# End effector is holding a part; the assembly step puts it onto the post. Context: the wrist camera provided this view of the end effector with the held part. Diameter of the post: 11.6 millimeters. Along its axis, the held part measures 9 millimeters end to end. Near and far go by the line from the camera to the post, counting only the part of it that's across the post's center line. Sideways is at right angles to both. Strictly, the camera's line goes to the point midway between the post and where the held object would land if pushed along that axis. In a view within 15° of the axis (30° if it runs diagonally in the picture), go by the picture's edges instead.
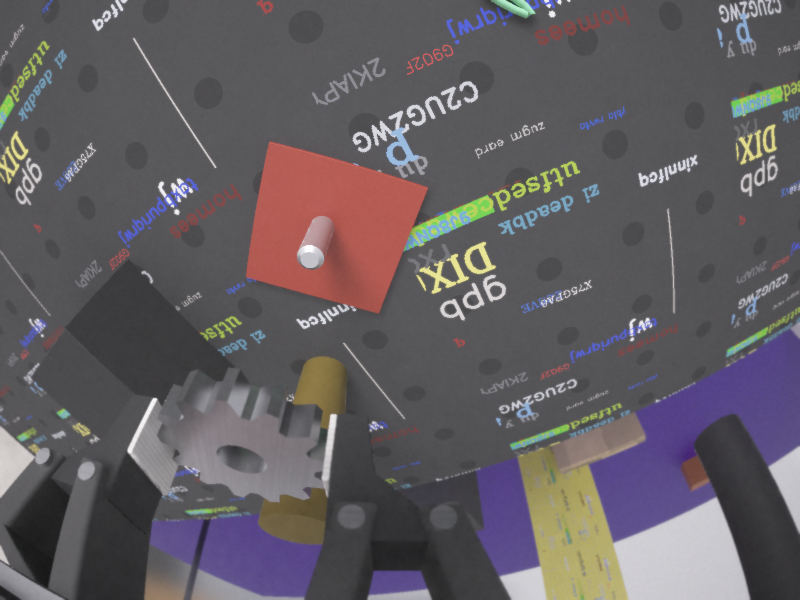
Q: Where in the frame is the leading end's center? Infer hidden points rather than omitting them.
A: (250, 429)
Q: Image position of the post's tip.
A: (309, 260)
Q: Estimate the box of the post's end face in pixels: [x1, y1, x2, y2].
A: [300, 251, 318, 268]
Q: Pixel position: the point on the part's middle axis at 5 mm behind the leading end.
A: (245, 446)
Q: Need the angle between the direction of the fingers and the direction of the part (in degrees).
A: 0 deg
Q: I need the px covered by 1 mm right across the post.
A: 2.4
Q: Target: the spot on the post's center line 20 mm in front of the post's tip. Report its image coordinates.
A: (299, 286)
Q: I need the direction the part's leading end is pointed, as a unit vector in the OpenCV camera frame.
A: [-0.01, -0.57, 0.82]
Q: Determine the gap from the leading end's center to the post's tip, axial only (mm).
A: 85 mm
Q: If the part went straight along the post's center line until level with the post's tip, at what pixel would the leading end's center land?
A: (309, 257)
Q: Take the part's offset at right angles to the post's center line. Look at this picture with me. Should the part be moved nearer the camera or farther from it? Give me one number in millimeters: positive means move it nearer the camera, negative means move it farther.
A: -1 mm
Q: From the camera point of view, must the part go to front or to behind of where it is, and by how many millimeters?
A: To behind, 1 mm
